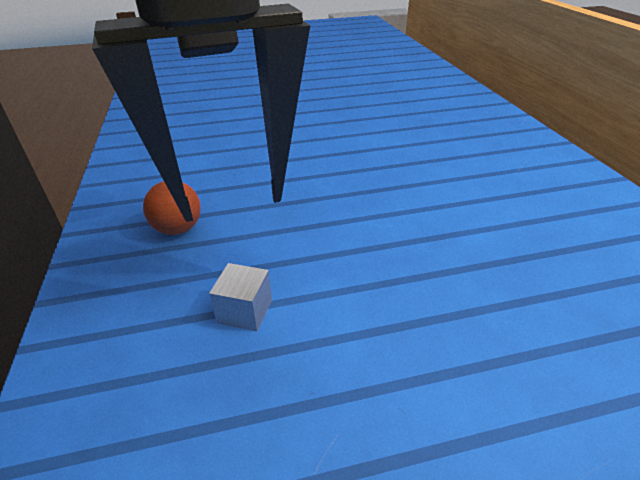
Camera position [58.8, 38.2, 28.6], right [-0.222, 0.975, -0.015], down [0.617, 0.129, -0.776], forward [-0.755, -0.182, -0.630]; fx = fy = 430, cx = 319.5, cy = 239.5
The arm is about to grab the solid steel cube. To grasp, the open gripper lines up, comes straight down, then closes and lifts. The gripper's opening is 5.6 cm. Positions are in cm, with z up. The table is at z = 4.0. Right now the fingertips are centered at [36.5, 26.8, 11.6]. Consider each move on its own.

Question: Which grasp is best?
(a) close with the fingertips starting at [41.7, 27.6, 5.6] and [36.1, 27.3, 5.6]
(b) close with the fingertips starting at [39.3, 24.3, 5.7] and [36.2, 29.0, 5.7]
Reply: (a)
